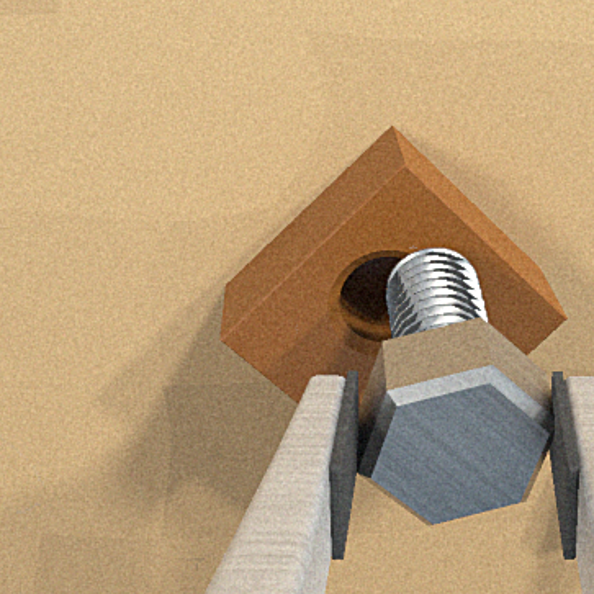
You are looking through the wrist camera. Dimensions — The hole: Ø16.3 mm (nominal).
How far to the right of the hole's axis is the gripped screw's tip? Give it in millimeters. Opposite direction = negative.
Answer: 8
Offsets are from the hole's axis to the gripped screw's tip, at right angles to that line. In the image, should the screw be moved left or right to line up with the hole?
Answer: Left
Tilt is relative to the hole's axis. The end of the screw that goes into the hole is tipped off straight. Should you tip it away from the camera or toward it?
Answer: away
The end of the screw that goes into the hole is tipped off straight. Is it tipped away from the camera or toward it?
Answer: toward
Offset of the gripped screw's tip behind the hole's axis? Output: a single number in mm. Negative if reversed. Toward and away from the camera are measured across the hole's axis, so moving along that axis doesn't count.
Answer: -3
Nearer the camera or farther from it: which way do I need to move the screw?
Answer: Farther from it.
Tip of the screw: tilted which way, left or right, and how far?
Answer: 4° to the right
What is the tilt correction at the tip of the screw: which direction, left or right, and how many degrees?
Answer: Left, 4°
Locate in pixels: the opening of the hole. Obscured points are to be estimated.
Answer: (387, 304)
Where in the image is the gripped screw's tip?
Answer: (432, 285)
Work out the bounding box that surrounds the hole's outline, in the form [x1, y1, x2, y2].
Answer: [340, 261, 433, 347]
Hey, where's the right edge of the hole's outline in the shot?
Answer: (432, 292)
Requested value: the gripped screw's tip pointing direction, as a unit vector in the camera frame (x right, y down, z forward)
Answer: [-0.14, -0.44, 0.89]
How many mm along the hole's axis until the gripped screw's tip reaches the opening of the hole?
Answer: 4 mm
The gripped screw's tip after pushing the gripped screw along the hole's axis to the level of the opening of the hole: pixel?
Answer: (429, 276)
